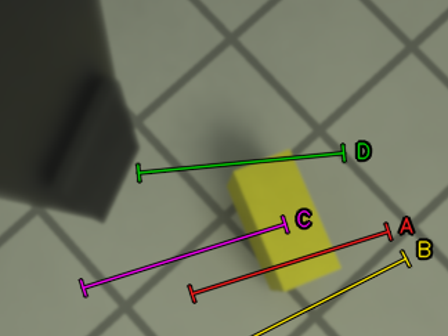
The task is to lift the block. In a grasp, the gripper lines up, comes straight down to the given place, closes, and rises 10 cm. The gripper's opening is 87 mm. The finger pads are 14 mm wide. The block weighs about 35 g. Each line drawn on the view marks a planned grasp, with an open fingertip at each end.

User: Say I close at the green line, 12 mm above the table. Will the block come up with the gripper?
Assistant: No
